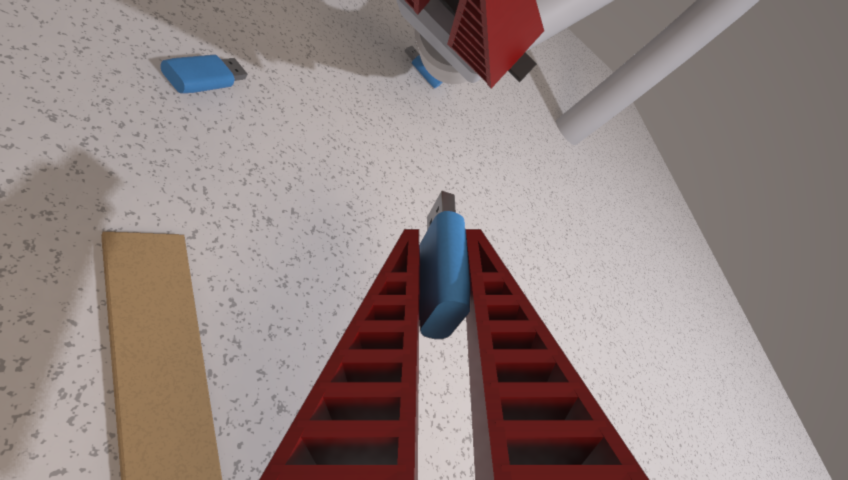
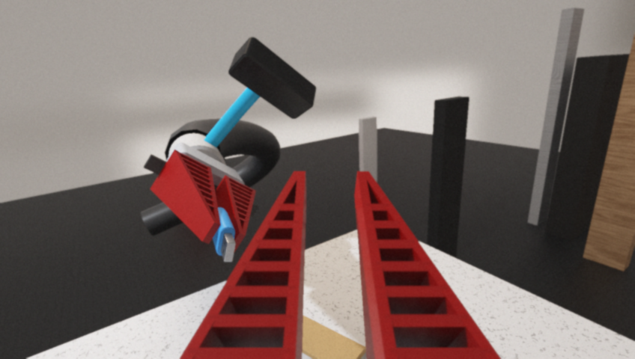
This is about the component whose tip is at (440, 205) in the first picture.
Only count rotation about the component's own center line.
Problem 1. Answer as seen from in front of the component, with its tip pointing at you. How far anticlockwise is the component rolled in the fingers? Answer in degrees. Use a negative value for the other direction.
21.9
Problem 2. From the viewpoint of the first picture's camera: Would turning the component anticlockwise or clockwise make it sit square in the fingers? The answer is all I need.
Anticlockwise
